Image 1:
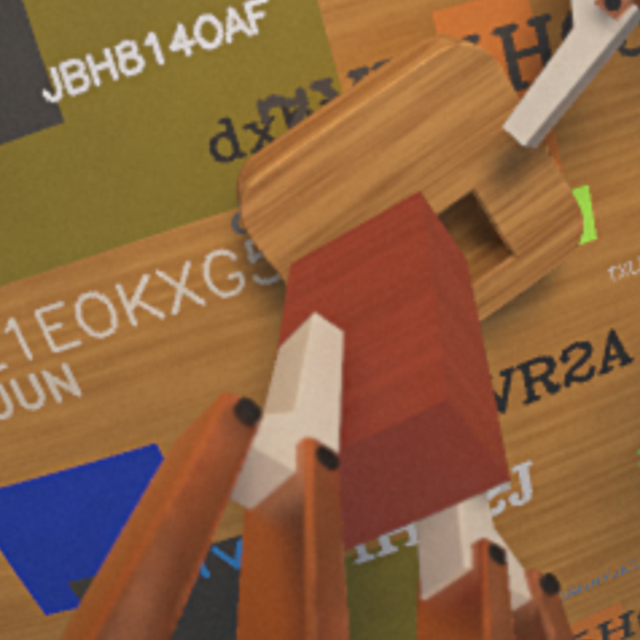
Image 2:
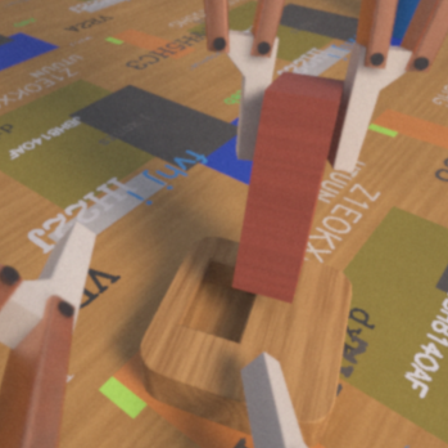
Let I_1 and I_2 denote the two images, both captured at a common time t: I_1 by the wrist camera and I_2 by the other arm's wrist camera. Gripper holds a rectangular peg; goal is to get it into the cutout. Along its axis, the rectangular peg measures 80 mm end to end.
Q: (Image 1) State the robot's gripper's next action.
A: Swing the rectangular peg's tail end 12 degrees right and 8 degrees up in the image, pivoting on its tip. Move the rectangular peg 19 mm right and 7 mm down in the image. Then guide it straight in.
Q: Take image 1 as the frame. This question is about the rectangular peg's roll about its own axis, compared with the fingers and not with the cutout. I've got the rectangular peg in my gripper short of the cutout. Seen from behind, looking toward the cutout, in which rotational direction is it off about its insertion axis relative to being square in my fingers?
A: Clockwise
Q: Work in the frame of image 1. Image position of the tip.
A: (378, 262)
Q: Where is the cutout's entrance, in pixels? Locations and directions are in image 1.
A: (436, 266)
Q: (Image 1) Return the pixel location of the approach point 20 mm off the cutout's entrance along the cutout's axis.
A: (457, 295)
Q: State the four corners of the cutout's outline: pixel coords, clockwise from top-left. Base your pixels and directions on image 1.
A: (354, 275), (473, 192), (513, 257), (400, 336)
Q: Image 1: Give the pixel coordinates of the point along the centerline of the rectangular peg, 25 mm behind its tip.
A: (380, 316)
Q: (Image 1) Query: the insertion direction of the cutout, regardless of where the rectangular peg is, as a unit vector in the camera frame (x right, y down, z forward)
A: [-0.21, -0.32, 0.92]
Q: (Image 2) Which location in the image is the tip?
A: (270, 270)
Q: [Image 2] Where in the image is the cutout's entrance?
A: (223, 296)
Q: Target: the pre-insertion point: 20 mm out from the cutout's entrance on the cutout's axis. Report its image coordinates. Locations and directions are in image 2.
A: (226, 264)
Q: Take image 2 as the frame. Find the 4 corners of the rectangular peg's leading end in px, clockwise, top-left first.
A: (253, 243), (305, 256), (292, 304), (232, 287)
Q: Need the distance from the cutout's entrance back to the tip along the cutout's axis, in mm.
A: 11
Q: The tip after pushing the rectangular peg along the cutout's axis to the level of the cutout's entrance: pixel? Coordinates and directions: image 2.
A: (267, 288)
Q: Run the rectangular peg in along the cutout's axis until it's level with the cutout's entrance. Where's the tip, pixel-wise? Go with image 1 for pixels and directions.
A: (369, 246)
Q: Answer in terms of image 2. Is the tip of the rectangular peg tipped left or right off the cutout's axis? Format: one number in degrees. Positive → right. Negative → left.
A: -2
